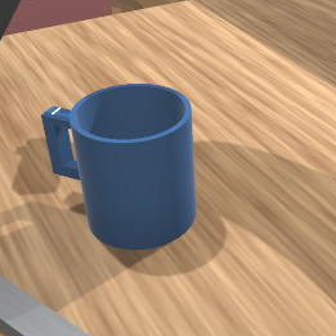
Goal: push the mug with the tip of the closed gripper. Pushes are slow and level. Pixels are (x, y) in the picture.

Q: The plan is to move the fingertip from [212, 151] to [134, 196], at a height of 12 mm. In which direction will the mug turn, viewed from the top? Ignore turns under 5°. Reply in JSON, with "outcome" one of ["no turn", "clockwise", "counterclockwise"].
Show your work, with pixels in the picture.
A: In the picture, it goes mostly left.
The center of mass is at [129, 170]. Projected to the push's height, it's at [133, 197].
The push's line passes through the center of mass.
Pushing left, through the center of mass, slides it with almost no turn.
Answer: {"outcome": "no turn"}
